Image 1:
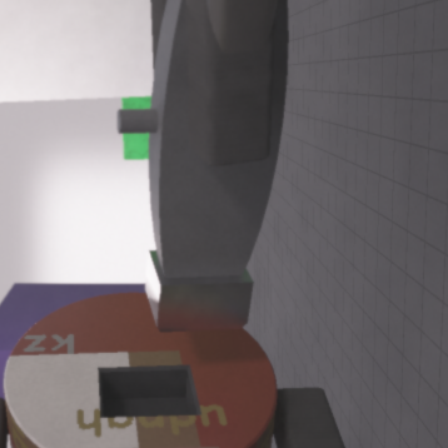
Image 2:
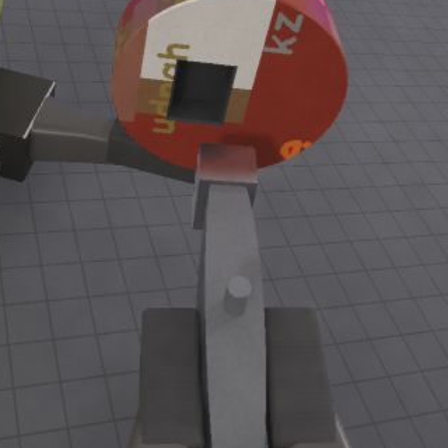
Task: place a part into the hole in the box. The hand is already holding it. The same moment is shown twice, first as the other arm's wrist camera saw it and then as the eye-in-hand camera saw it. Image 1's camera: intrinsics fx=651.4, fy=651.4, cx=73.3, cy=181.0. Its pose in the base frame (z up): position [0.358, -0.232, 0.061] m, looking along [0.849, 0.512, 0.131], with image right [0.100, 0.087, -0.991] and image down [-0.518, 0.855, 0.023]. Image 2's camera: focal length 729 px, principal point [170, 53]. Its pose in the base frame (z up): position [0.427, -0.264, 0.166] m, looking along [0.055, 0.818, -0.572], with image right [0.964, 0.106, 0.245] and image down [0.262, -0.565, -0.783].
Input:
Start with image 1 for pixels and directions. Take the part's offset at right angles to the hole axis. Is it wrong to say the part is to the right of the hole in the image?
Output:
No
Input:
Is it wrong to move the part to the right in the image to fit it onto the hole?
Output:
Yes
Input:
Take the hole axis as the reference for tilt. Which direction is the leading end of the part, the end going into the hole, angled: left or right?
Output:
left
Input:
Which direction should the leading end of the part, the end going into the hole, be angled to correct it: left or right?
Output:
right
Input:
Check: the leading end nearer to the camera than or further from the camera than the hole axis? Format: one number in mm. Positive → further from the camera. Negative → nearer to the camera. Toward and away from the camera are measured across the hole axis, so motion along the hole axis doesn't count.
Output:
7.7
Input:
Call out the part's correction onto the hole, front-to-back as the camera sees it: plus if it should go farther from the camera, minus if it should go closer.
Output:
-7.7 mm
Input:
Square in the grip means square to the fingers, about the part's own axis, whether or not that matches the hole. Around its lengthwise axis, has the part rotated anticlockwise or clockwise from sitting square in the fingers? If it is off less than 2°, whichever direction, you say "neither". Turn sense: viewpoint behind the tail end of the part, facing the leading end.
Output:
Clockwise
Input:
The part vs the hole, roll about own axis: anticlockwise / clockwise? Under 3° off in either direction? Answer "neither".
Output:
Anticlockwise
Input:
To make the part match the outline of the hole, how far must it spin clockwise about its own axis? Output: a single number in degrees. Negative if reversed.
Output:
4
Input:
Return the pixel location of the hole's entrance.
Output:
[147, 390]
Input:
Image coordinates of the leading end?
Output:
[193, 312]
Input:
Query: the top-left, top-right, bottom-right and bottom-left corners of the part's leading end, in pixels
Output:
[150, 297], [224, 294], [240, 328], [160, 332]
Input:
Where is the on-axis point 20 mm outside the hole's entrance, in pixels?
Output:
[147, 304]
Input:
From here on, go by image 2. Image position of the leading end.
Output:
[222, 167]
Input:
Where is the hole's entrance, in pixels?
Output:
[200, 94]
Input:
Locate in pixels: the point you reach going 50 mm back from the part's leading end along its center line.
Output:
[229, 390]
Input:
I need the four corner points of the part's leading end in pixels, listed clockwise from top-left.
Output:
[202, 143], [251, 146], [242, 190], [195, 187]
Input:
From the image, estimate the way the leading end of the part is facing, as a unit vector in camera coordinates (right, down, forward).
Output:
[0.03, -0.65, 0.76]
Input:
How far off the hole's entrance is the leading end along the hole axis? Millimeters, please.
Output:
13.2 mm
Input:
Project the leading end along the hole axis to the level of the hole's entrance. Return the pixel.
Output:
[220, 126]
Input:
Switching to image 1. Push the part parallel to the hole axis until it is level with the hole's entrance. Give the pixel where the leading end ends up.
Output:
[191, 366]
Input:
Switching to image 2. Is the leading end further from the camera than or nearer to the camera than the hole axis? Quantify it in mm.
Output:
Further, 10.7 mm
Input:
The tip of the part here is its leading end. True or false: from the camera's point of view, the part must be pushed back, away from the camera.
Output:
False
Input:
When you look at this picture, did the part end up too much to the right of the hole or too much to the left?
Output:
right
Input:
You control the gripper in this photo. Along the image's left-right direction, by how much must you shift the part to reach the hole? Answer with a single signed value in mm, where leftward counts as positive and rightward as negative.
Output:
+4.1 mm
